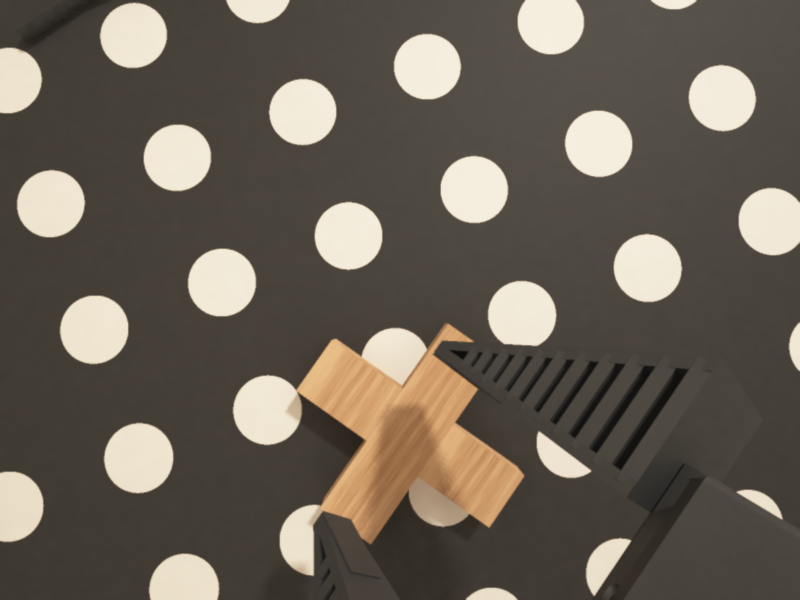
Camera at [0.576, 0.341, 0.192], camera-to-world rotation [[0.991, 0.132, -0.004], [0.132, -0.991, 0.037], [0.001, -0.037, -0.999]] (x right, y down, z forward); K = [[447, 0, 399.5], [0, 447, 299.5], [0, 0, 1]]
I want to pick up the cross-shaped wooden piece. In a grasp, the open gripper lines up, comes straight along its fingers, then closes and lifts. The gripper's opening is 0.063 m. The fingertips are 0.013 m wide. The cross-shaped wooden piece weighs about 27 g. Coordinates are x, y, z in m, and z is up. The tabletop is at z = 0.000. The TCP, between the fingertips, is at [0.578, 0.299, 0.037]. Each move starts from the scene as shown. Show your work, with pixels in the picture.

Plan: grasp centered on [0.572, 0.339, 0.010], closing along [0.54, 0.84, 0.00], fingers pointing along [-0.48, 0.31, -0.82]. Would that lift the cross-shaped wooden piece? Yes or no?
Open fingertips: [338, 380] and [438, 261]
Their height above the table: 0.010 m
Way in: a finger hits the cross-shaped wooden piece at [347, 403].
Answer: No

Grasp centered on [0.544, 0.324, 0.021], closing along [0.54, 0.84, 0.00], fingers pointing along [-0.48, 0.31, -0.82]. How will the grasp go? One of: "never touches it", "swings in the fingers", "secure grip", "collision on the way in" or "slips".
Open fingertips: [256, 414] and [364, 287]
Their height above the table: 0.021 m
Way in: clear.
Between the pads: nothing. They close 0.011 m to the side of it.
Answer: never touches it

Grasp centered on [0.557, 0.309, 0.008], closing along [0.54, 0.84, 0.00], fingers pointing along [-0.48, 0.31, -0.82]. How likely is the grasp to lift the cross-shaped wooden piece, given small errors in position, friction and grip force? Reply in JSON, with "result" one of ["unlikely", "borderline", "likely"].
Open fingertips: [293, 447] and [394, 328]
Their height above the table: 0.008 m
Way in: clear.
The fingers overlap it by 0.008 m from their tips.
Width at the pads: 0.025 m
Once gripped, the pads press on it about 5° from head-on.
Weight: about 27 g
Center of mass: [409, 429]
The pads can hold that.
Answer: {"result": "likely"}
